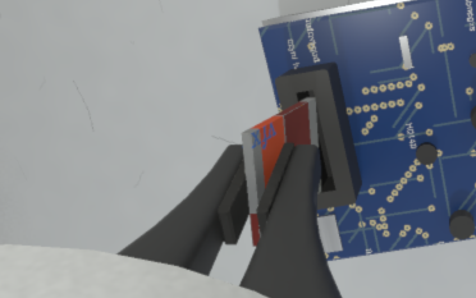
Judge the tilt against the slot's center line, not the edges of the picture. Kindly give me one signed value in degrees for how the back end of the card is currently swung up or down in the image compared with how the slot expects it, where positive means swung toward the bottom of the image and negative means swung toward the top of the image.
+2°

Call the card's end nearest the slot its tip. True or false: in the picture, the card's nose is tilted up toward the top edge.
True

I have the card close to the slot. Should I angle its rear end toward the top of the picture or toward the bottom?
Top

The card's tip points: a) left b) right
b

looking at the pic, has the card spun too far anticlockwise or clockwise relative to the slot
clockwise
